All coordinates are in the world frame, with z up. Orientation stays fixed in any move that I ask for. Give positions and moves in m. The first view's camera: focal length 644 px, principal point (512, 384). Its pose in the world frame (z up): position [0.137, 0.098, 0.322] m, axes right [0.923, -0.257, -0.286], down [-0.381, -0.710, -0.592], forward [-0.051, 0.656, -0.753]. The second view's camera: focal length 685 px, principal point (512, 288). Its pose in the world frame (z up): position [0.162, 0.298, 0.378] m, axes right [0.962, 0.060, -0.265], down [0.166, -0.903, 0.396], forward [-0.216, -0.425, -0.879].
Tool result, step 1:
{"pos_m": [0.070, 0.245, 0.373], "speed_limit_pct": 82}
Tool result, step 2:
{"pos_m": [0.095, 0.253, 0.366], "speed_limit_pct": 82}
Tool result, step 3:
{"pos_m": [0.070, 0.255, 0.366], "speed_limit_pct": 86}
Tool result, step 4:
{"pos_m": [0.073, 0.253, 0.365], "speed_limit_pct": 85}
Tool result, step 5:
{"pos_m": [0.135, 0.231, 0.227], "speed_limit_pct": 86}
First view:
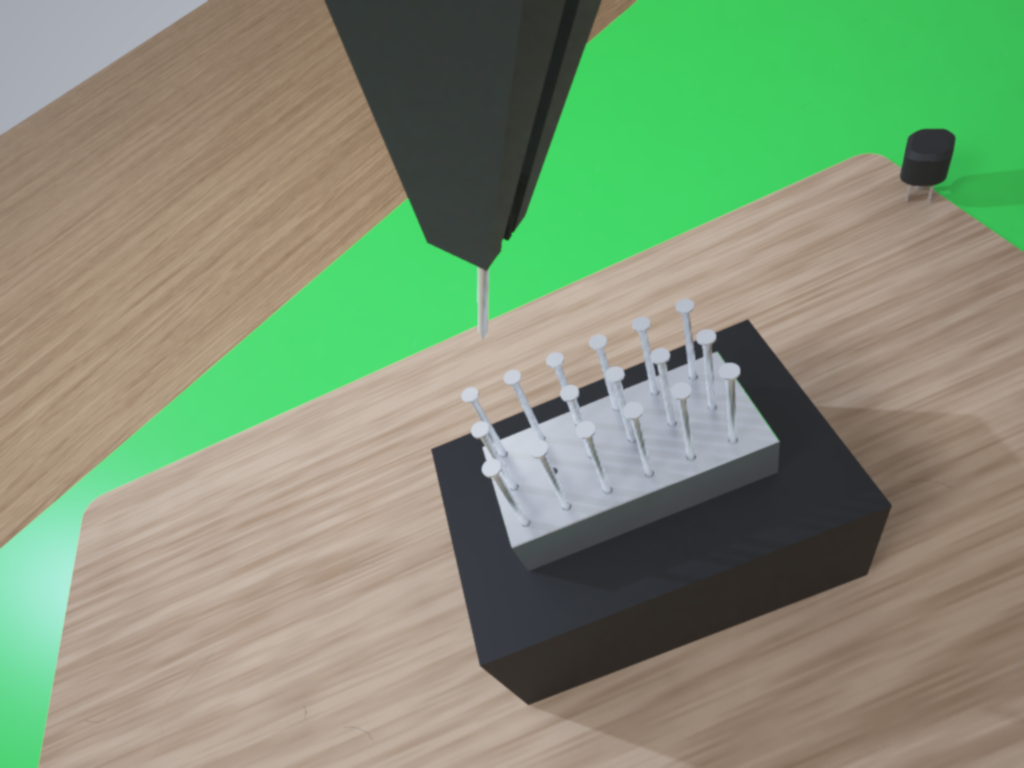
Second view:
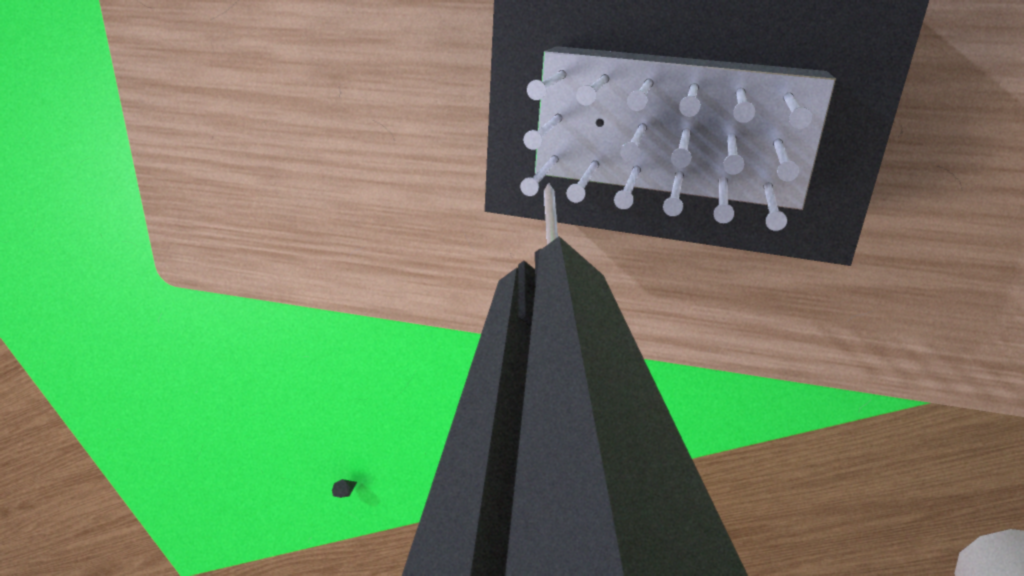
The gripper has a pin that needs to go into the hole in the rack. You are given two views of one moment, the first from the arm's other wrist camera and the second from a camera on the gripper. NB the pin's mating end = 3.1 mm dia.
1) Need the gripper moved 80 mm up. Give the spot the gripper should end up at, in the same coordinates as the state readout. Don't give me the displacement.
[0.135, 0.231, 0.307]

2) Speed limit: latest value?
86%

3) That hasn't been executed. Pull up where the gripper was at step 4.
[0.073, 0.253, 0.365]
